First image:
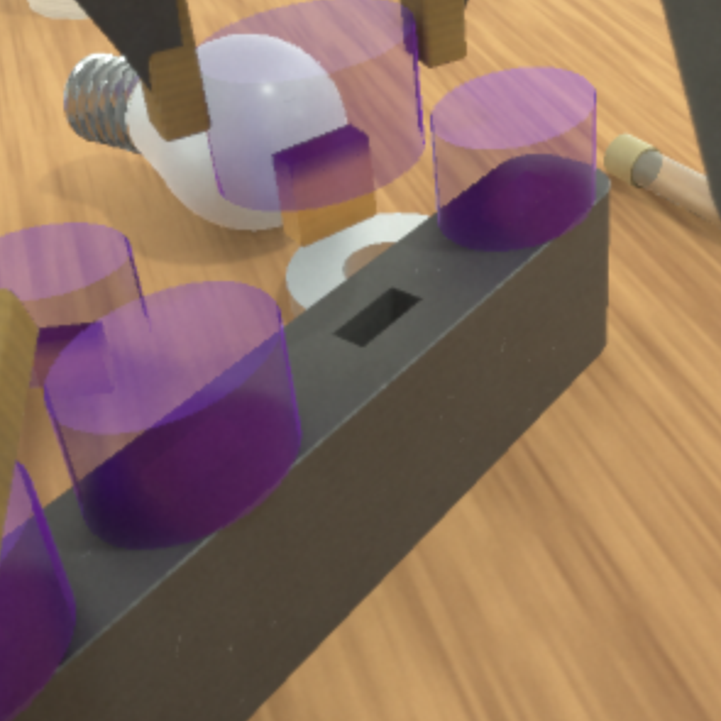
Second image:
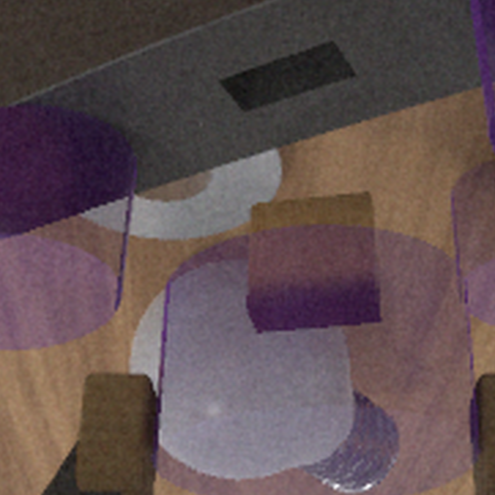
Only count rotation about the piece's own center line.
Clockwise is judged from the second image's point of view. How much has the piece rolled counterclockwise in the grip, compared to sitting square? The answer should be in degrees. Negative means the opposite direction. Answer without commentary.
9
